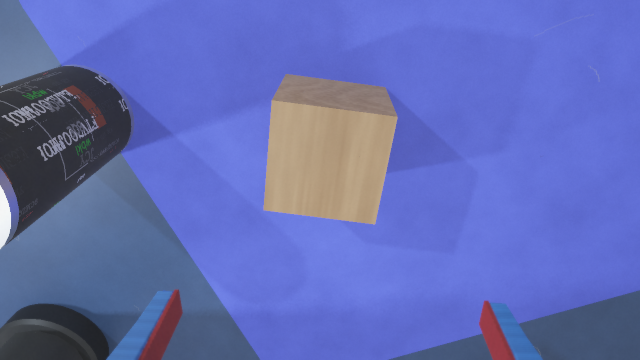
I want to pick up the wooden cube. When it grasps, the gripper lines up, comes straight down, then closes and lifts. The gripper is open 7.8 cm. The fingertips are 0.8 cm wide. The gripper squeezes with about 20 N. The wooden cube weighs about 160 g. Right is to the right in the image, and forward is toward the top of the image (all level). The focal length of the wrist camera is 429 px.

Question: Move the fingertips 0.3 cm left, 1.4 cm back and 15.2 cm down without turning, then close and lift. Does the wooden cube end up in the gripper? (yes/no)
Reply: yes

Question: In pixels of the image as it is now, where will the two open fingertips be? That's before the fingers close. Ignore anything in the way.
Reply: [263, 143] and [394, 147]
